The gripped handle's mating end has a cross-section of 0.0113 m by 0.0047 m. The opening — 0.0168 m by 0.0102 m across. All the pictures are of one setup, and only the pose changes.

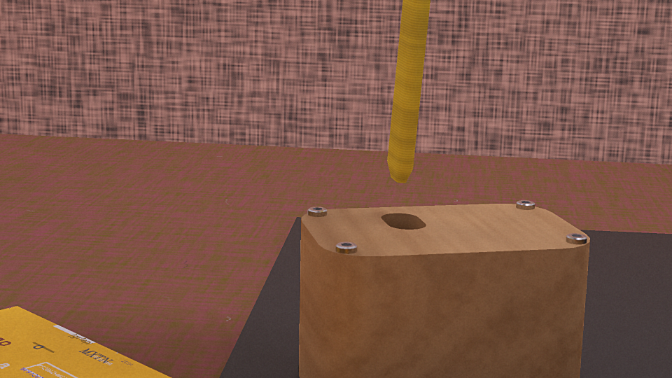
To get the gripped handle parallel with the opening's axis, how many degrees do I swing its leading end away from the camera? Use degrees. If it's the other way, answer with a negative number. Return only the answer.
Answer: -3

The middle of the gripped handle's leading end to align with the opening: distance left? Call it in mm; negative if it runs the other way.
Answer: -1.7

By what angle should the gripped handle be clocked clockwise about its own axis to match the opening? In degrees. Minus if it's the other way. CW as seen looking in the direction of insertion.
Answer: +4

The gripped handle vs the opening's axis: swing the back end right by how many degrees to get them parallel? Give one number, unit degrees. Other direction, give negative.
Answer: -4

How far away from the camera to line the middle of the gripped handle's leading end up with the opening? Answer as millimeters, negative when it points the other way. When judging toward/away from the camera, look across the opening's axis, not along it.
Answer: -4.0

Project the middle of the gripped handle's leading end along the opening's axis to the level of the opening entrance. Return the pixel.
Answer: (397, 217)

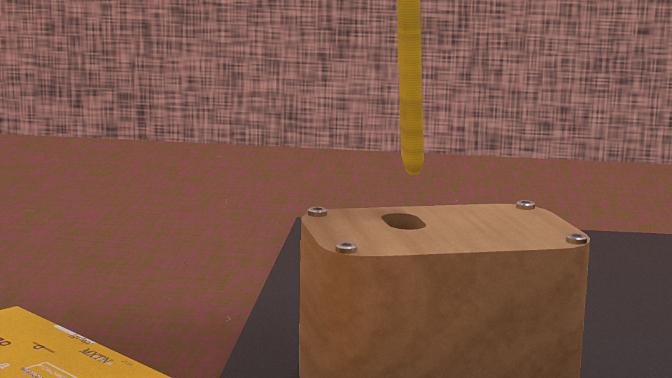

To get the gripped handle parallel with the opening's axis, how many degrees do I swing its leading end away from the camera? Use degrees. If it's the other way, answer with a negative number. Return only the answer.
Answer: 0

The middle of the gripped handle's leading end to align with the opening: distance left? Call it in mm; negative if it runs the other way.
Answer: +2.0

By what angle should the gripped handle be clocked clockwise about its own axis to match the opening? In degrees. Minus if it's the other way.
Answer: -4

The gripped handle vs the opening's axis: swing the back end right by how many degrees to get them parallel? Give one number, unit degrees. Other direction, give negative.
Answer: +4

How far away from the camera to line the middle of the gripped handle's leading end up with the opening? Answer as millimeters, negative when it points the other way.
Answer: -7.1

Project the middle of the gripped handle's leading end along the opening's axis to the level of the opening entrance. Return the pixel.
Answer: (411, 214)

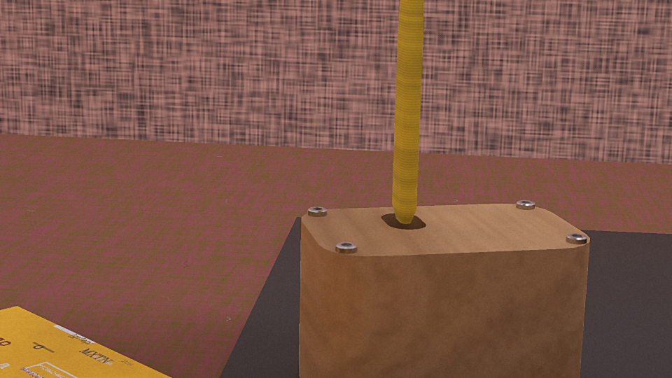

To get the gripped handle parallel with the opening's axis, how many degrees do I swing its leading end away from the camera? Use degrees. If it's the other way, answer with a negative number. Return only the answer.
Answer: 0

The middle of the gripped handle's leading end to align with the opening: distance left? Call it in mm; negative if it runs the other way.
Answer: 0.0

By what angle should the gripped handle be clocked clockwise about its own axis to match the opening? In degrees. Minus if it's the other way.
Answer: 0

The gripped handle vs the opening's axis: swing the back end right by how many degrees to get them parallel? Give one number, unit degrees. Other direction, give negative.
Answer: 0

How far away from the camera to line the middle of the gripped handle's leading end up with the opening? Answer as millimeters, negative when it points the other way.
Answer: 0.0

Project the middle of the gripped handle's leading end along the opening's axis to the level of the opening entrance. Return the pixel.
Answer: (403, 221)

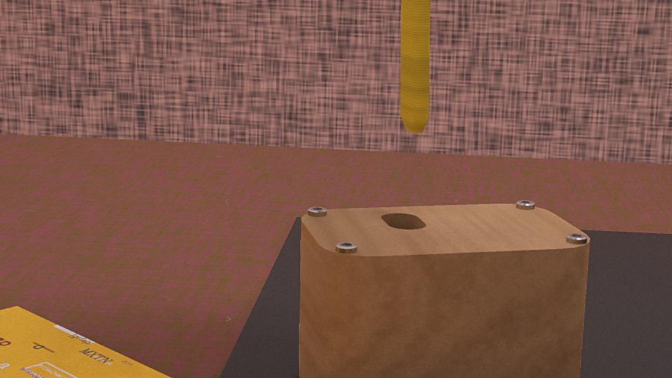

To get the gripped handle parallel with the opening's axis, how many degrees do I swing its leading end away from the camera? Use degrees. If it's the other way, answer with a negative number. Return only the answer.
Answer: -1

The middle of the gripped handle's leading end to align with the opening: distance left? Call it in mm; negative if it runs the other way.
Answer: +1.9

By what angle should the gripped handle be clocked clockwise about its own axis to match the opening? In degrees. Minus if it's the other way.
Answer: +9

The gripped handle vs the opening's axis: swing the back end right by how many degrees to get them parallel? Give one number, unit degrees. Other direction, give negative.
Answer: +1

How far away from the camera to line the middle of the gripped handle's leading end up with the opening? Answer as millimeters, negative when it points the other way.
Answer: -7.0

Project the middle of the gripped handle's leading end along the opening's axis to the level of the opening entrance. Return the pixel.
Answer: (410, 214)

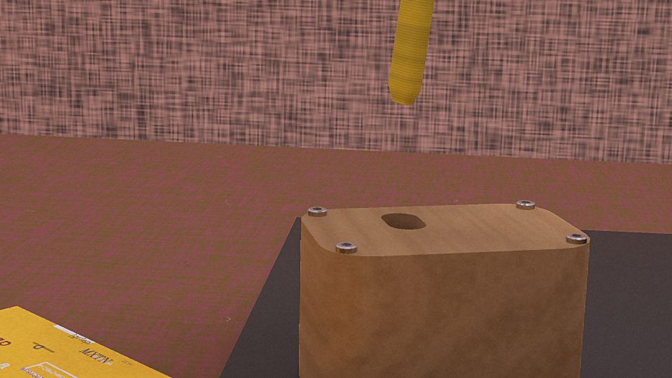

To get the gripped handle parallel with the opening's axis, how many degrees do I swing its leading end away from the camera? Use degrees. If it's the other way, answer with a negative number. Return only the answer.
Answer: +2

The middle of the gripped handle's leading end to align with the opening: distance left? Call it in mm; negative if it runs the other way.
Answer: -1.5

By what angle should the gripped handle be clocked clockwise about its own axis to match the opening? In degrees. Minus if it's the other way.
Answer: +17

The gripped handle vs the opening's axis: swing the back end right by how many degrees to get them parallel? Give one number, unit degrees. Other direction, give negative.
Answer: -6

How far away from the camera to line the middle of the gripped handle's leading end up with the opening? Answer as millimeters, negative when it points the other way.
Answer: +2.4

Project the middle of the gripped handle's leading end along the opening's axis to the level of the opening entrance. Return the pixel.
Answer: (397, 223)

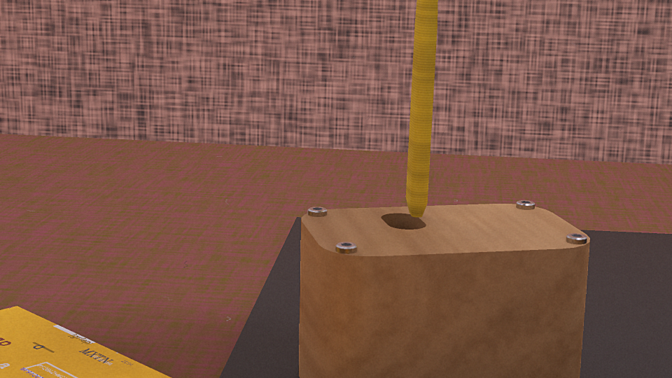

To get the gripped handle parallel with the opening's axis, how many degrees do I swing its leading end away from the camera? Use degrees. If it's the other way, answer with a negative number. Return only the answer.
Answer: +2

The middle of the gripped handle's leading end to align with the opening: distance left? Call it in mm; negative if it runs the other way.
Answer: +3.2

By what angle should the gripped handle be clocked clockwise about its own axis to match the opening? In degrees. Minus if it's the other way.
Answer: -7

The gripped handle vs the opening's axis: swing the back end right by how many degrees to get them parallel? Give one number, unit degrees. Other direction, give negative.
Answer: -1

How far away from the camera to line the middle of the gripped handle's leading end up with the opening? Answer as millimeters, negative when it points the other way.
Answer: -2.4

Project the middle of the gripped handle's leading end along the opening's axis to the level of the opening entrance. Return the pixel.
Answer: (415, 219)

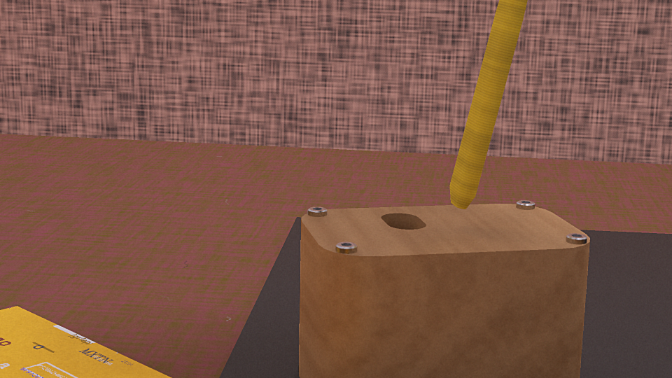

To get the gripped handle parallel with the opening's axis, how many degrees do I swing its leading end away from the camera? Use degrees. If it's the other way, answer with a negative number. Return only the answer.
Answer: +3

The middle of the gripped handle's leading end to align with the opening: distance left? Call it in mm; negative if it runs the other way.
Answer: +14.1

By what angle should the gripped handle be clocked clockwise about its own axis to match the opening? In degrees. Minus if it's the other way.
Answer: 0

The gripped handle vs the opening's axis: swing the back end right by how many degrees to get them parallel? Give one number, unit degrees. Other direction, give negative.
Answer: -12

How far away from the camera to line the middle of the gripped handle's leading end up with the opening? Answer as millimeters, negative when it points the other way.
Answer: +5.3

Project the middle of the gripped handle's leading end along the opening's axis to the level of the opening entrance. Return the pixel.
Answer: (457, 228)

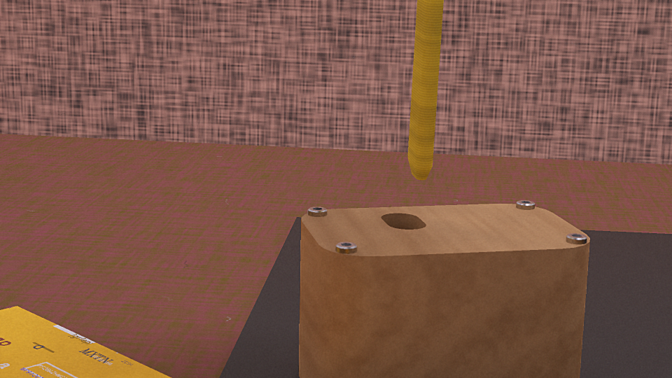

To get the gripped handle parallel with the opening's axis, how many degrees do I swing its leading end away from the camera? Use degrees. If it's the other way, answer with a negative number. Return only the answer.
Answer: -5

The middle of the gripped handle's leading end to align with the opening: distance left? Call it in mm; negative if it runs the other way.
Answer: +3.6

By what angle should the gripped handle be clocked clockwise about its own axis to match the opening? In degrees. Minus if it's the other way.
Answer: 0

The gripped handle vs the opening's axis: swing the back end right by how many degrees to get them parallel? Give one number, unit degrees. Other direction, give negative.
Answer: -1

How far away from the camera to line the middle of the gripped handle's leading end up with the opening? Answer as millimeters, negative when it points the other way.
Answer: -1.2

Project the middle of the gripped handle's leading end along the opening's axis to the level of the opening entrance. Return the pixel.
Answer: (417, 220)
